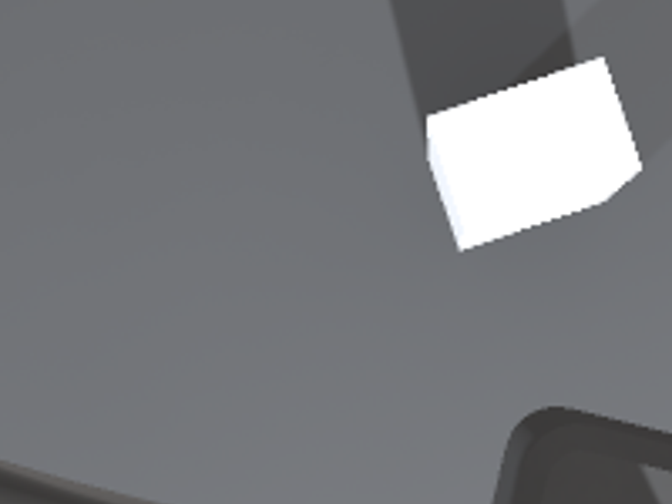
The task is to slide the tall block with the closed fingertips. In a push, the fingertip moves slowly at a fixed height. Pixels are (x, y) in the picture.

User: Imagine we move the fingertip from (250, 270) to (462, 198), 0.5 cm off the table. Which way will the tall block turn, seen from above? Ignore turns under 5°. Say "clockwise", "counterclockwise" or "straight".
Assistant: straight
